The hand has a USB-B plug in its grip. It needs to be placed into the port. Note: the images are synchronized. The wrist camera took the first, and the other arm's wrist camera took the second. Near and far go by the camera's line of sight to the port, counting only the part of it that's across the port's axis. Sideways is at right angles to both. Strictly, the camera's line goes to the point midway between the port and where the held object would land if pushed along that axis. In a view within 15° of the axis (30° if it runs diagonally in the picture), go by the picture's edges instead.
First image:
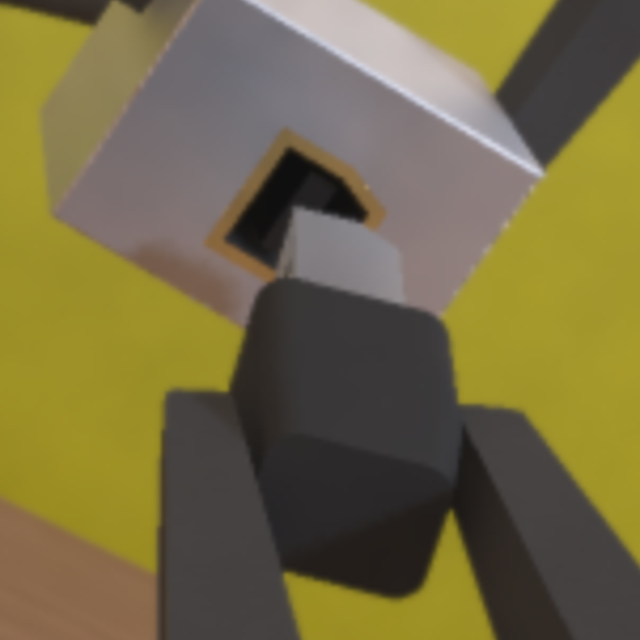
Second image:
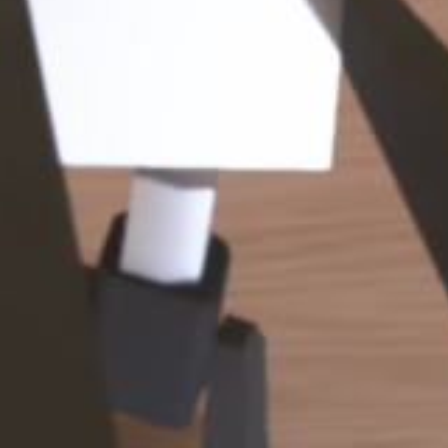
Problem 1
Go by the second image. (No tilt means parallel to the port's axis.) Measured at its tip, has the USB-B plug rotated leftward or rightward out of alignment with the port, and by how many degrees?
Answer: Rightward, 4°
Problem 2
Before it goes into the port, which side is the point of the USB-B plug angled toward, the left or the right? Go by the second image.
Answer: It's angled toward the right.
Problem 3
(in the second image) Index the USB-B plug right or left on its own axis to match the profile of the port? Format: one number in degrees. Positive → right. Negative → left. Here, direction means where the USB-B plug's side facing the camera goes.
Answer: 19
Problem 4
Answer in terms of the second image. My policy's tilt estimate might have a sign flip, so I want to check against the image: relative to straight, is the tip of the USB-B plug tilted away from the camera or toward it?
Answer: The tip is tilted toward the camera.
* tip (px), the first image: [333, 270]
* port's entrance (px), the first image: [301, 220]
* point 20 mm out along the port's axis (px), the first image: [344, 337]
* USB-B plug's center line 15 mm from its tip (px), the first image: [339, 385]
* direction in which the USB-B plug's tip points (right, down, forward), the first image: [0.15, -0.32, 0.94]
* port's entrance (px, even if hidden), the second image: [167, 97]
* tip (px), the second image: [180, 158]
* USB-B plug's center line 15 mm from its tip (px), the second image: [161, 277]
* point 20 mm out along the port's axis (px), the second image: [156, 279]
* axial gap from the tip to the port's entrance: 6.7 mm
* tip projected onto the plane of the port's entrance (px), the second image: [184, 96]
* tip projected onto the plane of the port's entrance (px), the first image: [319, 233]
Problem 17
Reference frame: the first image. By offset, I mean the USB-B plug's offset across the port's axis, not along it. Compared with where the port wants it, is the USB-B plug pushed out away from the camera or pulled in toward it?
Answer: Pushed out
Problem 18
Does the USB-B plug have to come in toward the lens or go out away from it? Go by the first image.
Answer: in
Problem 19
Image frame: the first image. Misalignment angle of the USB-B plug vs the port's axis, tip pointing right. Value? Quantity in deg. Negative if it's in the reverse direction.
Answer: 8
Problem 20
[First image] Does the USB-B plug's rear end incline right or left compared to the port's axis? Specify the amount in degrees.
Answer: 8° left
